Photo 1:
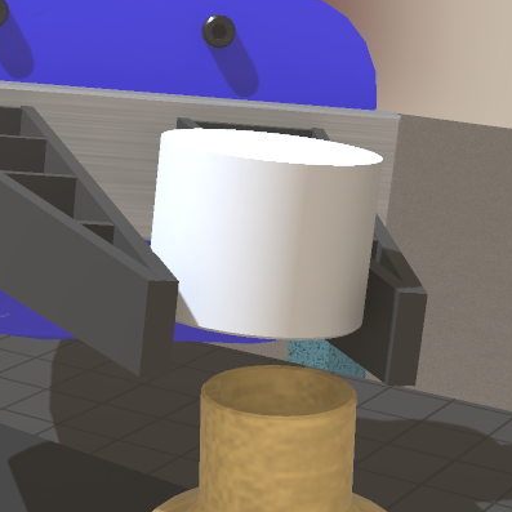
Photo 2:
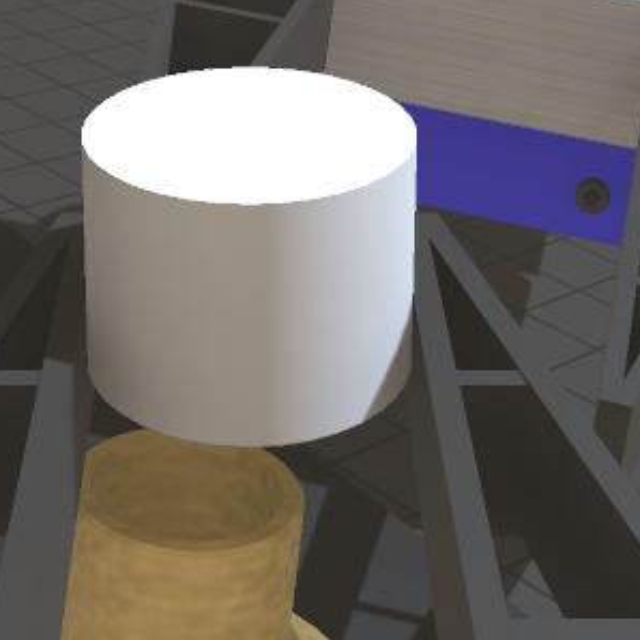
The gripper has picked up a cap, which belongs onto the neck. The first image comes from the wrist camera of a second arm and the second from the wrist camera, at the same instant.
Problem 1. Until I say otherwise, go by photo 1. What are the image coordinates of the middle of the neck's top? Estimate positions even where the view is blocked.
(278, 389)
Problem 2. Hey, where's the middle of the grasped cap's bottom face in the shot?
(253, 312)
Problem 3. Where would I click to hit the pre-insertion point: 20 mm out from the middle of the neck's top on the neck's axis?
(285, 199)
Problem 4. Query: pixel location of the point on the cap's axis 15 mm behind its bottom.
(270, 163)
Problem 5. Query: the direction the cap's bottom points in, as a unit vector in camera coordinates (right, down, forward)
[-0.11, 0.97, 0.23]
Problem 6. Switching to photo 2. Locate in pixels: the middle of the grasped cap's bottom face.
(249, 359)
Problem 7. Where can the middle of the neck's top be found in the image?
(187, 485)
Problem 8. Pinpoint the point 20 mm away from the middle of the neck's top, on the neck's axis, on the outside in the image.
(214, 209)
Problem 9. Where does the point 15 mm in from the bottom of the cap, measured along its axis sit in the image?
(249, 154)
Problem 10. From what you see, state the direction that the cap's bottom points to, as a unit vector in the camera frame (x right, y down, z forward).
[0.00, 0.96, 0.28]
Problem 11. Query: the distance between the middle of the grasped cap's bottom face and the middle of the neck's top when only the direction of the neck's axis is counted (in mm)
8.9 mm
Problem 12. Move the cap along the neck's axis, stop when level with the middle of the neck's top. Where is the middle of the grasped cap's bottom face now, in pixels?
(236, 477)
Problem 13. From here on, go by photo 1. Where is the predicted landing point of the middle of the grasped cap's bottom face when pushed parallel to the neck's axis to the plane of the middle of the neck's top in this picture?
(251, 396)
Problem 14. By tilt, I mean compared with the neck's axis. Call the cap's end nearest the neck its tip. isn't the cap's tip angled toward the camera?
yes
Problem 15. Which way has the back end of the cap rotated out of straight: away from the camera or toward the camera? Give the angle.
Away from the camera, 4°
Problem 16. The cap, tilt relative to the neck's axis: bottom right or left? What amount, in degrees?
Left, 5°
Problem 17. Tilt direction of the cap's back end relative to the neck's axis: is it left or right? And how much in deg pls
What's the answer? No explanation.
Right, 5°
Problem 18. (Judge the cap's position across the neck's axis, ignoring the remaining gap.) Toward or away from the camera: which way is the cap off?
Toward the camera
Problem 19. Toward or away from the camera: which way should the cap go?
Away from the camera
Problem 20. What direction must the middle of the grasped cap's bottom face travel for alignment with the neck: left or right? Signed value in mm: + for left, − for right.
-2.8
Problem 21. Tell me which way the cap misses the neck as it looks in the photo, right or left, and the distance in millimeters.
Left, 2.8 millimeters
